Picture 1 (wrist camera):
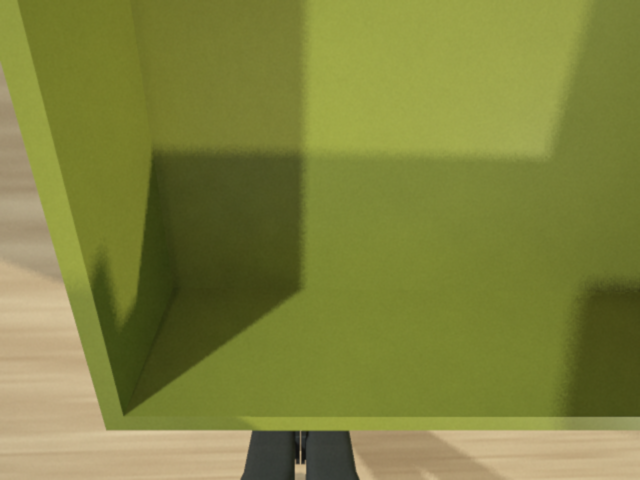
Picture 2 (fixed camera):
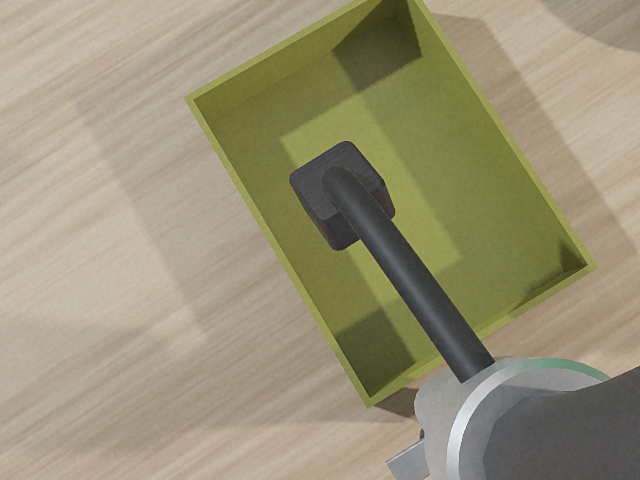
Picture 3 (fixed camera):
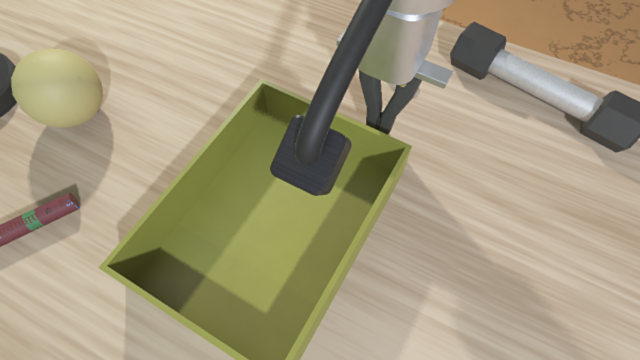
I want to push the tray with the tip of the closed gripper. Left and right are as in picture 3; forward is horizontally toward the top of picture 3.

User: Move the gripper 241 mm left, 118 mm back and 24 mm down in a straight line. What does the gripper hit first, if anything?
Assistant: The tray
